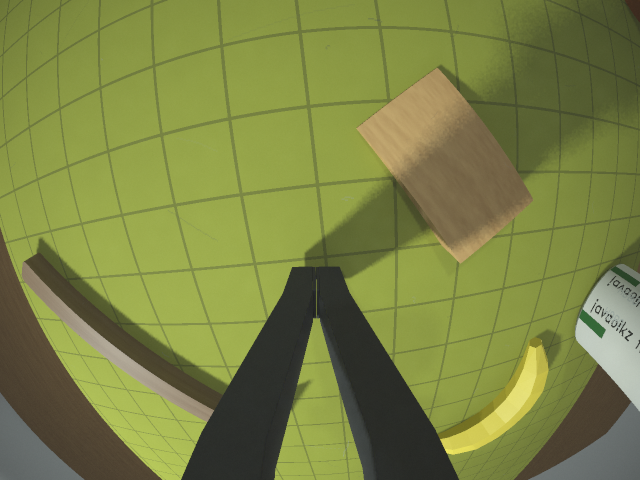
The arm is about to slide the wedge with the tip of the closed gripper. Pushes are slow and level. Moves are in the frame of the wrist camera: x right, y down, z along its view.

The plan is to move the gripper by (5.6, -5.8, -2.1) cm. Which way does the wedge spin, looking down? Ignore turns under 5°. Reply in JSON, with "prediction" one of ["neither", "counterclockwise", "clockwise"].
{"prediction": "clockwise"}

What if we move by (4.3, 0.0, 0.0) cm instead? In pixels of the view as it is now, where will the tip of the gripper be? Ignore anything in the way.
(410, 278)
